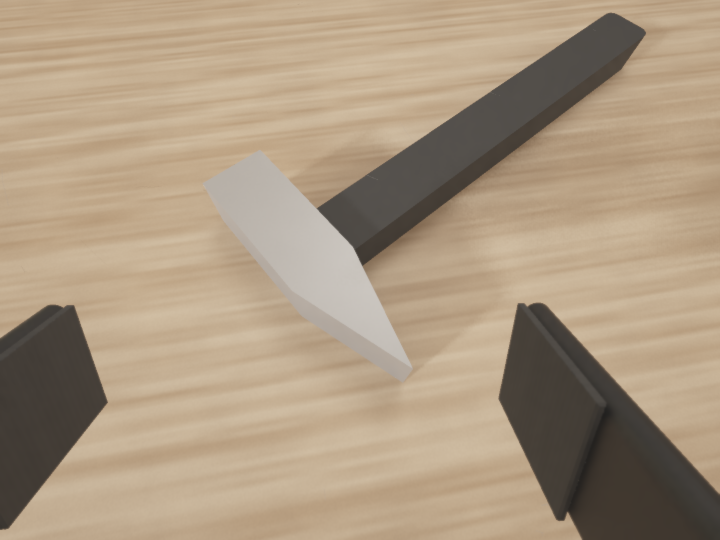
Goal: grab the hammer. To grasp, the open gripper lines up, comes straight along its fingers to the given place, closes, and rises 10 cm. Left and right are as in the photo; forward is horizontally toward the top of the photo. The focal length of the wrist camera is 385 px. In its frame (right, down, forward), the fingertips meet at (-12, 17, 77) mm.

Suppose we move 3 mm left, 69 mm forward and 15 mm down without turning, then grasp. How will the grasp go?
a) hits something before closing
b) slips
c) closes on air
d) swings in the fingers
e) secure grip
c

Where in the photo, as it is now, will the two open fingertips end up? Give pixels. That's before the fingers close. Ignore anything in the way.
(178, 143) and (442, 144)

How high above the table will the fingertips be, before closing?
51 mm
